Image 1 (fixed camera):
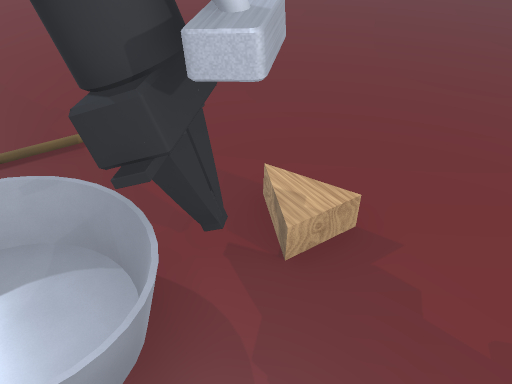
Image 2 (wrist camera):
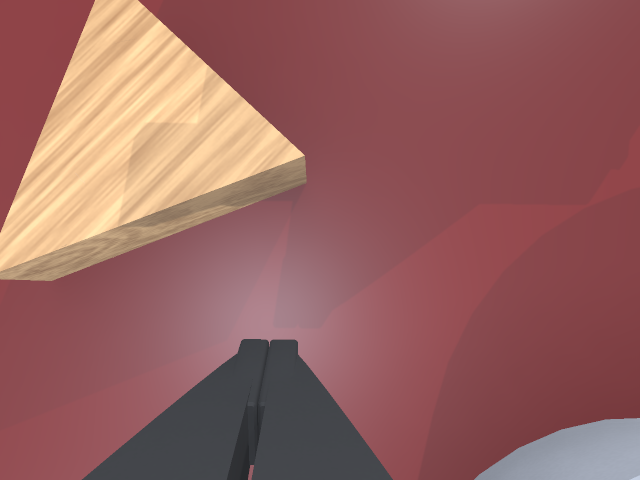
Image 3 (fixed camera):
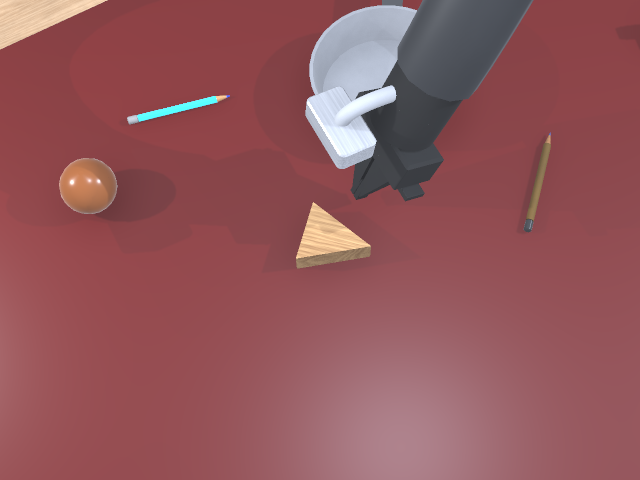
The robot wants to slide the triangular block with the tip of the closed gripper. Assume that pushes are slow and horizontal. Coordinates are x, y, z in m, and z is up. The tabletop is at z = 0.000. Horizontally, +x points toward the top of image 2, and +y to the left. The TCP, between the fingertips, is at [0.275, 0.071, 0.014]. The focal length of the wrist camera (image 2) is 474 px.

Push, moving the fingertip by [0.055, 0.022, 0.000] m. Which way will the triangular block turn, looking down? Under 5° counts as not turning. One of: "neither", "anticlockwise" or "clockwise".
anticlockwise

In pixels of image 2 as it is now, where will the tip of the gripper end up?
[183, 137]

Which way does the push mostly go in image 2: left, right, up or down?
up

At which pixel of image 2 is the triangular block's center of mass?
[153, 149]
